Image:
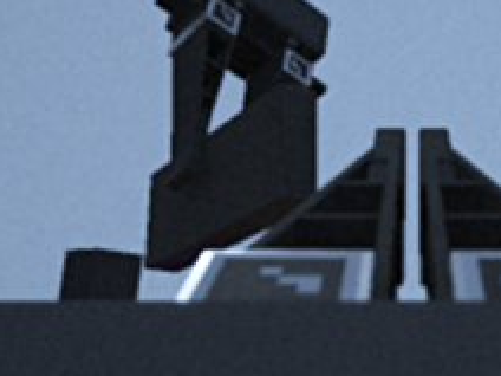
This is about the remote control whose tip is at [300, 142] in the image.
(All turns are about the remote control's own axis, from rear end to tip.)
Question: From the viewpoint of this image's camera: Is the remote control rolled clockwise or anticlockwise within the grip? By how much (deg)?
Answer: anticlockwise, 18°
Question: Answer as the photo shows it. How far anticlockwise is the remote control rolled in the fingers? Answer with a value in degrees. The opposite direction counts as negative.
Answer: 18
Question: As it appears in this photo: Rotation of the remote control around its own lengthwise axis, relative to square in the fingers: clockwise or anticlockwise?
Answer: anticlockwise
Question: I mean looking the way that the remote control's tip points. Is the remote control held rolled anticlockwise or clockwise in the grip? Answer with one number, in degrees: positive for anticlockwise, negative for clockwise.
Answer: -18
